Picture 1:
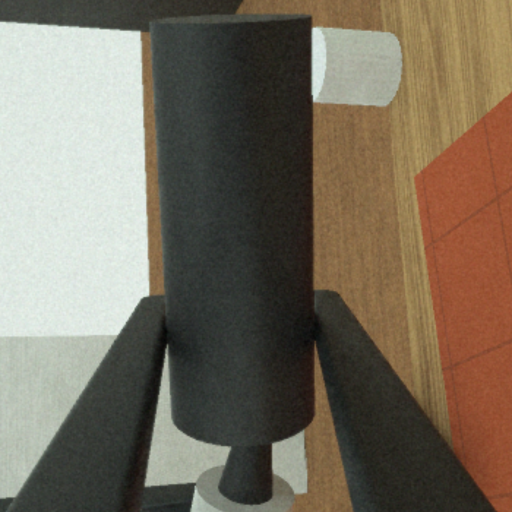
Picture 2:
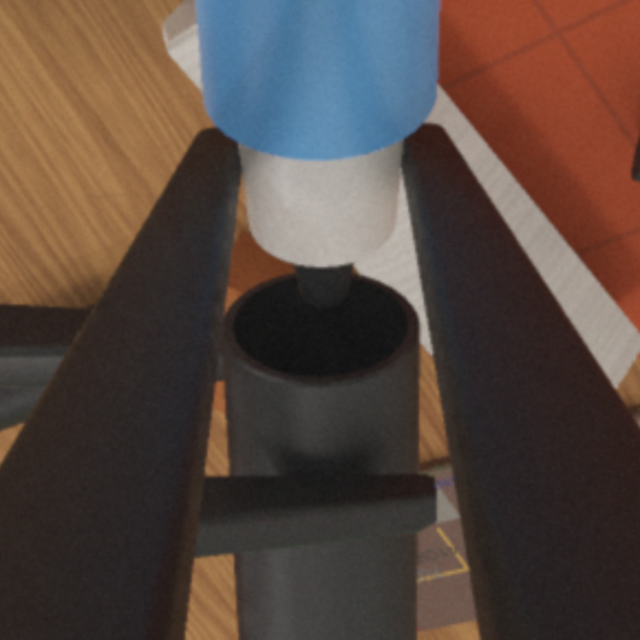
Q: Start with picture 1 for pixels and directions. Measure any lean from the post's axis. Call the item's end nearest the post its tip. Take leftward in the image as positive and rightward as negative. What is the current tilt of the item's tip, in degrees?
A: -9°

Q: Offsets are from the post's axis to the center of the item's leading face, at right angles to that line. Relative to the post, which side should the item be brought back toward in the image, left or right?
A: Right

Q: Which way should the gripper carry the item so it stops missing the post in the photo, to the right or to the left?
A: It should carry it to the right.
